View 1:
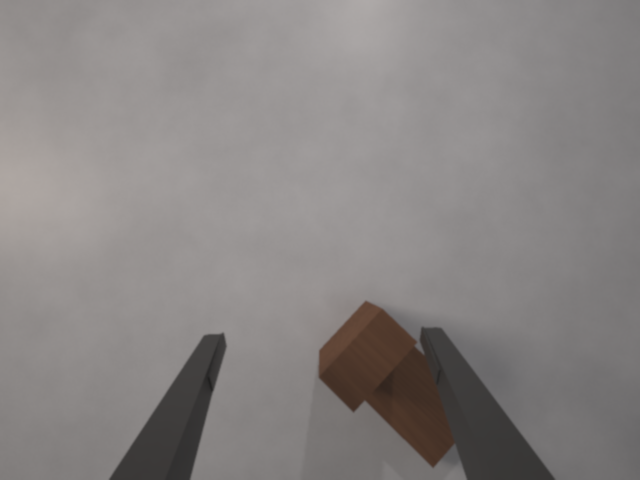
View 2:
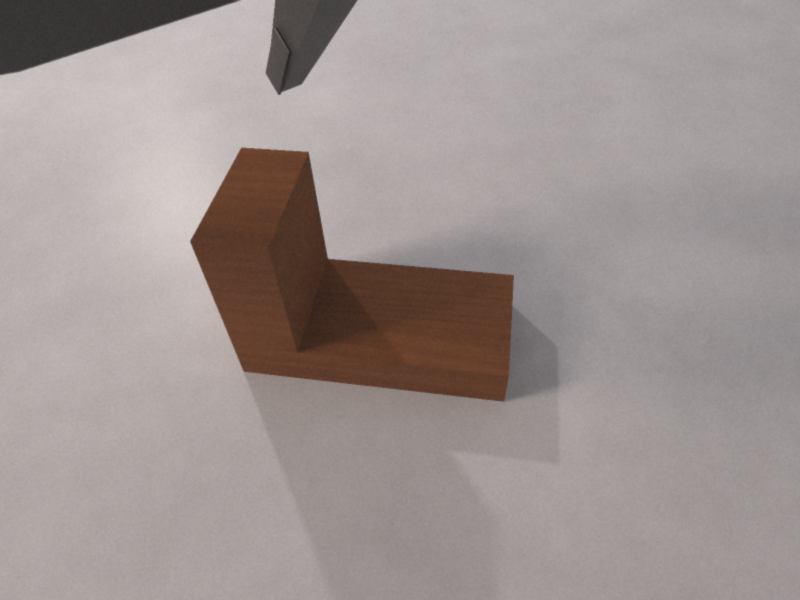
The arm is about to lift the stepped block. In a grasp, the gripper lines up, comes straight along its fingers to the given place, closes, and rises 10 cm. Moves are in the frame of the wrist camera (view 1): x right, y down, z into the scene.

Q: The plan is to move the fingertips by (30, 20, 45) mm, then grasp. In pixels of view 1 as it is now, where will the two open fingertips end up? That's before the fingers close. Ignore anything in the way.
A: (311, 353) and (455, 349)

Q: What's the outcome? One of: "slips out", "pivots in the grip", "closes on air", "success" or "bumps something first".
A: success

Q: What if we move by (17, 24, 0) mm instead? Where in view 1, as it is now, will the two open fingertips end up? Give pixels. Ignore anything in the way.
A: (272, 405) and (466, 399)

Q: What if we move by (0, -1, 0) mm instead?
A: (225, 337) and (420, 331)
